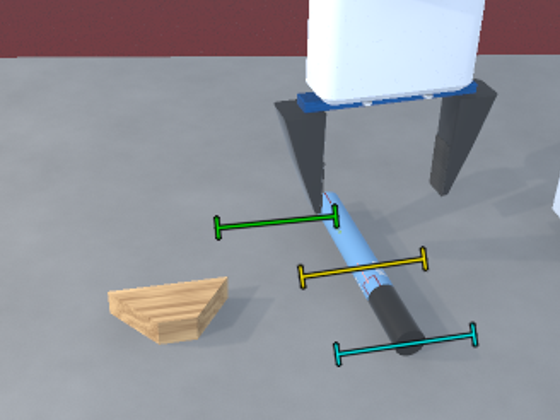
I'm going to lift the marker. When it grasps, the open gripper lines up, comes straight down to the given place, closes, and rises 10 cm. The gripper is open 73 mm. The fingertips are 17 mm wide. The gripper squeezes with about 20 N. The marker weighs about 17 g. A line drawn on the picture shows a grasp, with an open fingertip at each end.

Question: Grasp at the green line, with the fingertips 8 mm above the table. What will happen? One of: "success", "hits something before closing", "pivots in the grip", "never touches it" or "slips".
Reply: hits something before closing
